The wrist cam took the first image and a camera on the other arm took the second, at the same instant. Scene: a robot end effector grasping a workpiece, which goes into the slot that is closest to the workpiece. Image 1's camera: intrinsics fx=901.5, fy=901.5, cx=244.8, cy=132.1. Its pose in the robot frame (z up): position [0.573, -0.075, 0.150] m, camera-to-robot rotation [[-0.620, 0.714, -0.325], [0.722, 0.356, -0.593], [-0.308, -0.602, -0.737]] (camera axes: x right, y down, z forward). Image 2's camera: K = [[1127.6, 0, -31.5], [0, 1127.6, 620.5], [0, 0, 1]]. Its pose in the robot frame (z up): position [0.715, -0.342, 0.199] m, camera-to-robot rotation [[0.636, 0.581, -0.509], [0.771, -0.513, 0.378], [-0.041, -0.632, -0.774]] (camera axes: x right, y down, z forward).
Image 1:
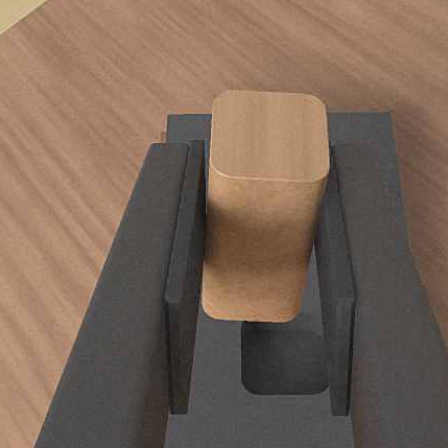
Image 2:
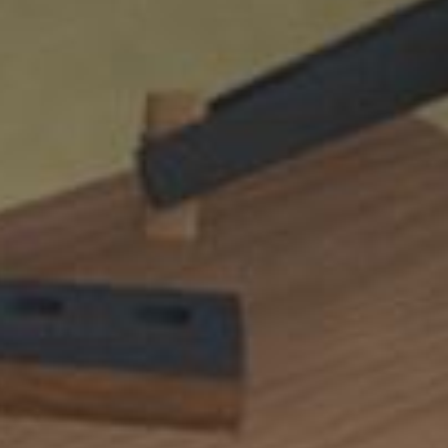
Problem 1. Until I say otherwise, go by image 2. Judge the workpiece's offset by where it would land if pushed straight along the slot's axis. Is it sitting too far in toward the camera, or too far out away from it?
Too far in toward the camera
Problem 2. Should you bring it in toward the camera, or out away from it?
Out away from it
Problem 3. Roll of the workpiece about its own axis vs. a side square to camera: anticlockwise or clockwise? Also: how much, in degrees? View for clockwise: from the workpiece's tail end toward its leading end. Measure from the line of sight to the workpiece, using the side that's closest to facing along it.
Can't tell exactly from this view: probably between 28° clockwise and 9° anticlockwise. A closer look or another angle would help.
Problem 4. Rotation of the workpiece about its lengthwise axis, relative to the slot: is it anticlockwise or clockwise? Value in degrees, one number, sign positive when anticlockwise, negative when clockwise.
-1
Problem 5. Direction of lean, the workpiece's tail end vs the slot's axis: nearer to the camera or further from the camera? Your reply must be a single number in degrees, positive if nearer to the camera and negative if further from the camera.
-4
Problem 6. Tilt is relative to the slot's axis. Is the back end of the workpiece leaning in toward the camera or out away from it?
away
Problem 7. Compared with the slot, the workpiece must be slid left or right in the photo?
Right
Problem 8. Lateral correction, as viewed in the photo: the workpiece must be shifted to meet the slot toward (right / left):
Right
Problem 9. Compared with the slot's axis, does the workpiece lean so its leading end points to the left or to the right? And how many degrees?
2° right
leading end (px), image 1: (251, 278)
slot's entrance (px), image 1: (285, 352)
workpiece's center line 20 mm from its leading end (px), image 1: (261, 196)
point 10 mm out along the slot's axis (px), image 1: (286, 324)
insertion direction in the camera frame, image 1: [0.01, 0.63, 0.77]
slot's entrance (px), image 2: (161, 314)
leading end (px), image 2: (166, 233)
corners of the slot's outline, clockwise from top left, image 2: (135, 303), (189, 307), (189, 325), (132, 321)
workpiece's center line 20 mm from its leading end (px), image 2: (172, 147)
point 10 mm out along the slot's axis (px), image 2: (165, 276)
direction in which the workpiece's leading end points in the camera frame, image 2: [0.01, 0.87, 0.49]
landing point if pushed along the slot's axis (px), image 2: (157, 320)
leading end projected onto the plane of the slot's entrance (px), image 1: (251, 347)
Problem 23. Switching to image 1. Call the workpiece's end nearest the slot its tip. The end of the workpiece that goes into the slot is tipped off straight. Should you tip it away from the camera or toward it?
away
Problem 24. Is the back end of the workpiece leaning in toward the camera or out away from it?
away
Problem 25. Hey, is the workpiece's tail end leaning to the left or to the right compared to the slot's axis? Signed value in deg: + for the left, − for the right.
-4
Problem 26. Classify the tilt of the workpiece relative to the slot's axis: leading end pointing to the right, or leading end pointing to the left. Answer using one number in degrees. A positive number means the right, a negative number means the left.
-4
